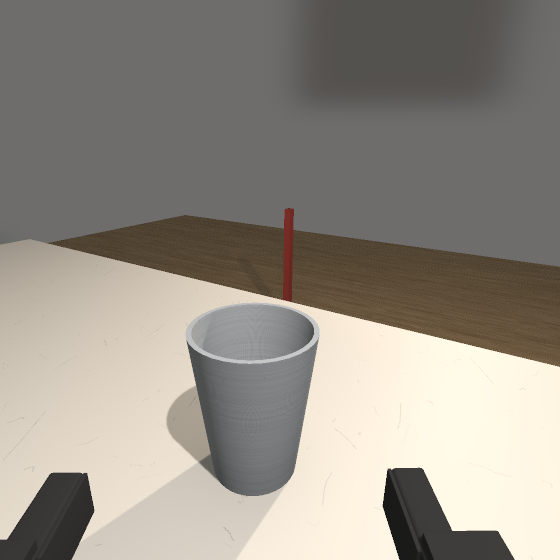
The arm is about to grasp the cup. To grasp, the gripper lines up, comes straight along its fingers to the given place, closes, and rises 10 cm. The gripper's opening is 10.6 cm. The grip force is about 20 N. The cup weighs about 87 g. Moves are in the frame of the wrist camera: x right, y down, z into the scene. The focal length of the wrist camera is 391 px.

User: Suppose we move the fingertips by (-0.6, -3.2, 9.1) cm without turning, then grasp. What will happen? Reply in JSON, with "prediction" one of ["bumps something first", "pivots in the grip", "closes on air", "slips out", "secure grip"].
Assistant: {"prediction": "slips out"}

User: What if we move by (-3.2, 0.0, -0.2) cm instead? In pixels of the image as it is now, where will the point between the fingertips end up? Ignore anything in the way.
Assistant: (150, 491)

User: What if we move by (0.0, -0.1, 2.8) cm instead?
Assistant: (246, 452)

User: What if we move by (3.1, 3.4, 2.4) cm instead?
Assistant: (318, 539)

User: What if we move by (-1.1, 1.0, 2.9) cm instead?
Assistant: (220, 476)

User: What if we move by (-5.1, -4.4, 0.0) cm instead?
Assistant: (98, 367)
